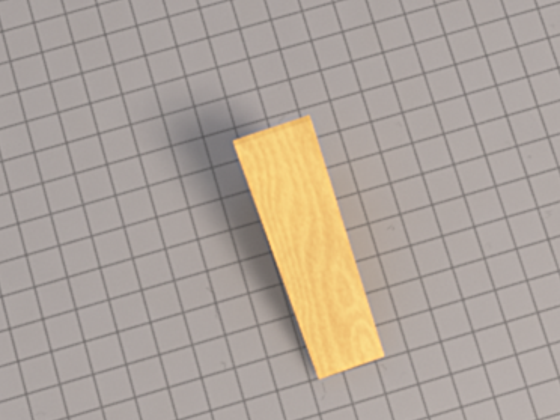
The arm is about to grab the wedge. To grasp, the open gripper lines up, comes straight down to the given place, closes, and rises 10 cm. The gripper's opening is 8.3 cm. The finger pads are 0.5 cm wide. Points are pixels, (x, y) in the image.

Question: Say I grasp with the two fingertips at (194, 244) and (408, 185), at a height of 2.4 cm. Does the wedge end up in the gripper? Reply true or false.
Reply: true
